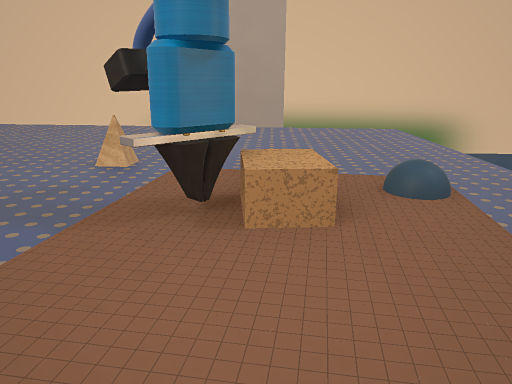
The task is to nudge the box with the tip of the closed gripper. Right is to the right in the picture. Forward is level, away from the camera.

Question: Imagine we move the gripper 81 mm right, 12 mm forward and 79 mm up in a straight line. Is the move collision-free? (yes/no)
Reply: no
